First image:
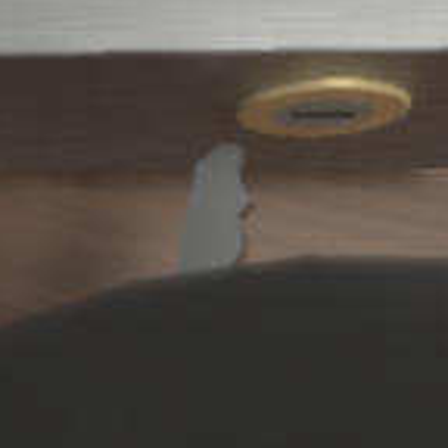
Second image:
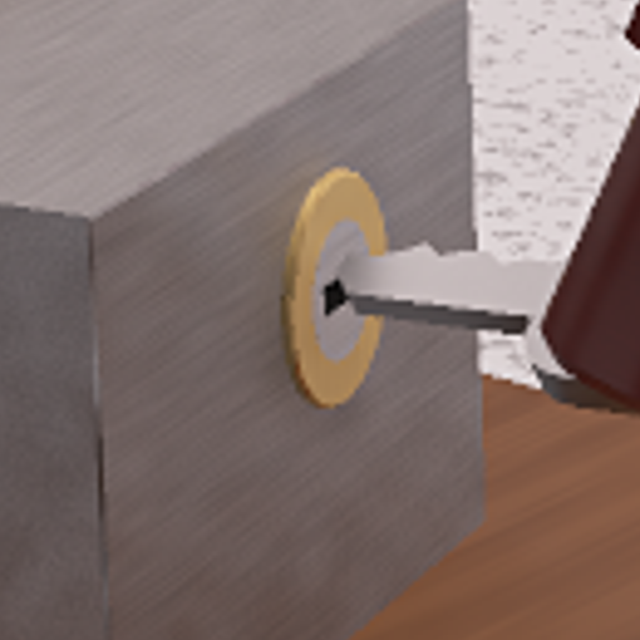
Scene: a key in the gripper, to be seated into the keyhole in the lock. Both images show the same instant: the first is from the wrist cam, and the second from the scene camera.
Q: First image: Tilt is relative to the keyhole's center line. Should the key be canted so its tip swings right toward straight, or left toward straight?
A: Left

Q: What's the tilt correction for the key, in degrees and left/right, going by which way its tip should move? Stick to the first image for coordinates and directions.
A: 10° left

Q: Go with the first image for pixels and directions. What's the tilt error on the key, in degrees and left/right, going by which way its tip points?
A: 10° right

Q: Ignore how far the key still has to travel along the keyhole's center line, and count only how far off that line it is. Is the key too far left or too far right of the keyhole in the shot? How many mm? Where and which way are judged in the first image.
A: Left, 12 mm

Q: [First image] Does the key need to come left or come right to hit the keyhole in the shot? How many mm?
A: Right, 12 mm

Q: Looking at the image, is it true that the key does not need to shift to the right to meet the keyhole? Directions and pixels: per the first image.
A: No

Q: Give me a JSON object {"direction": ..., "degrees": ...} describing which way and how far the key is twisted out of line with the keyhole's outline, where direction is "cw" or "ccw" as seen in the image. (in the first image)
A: {"direction": "ccw", "degrees": 24}

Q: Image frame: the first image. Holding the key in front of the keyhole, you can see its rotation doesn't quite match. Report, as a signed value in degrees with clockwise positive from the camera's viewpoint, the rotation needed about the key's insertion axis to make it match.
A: +24 degrees

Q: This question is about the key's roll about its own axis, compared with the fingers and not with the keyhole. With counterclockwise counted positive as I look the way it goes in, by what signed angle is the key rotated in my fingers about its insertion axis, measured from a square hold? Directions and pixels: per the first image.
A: 23°

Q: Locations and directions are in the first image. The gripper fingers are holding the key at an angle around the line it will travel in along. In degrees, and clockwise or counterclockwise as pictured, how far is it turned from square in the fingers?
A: 23 degrees, counterclockwise

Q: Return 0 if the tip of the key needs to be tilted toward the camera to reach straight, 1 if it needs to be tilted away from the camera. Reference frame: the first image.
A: 0

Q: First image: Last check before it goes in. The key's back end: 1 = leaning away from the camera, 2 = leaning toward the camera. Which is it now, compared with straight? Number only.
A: 2

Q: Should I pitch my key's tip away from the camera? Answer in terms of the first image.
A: No.

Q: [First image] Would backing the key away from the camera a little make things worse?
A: No
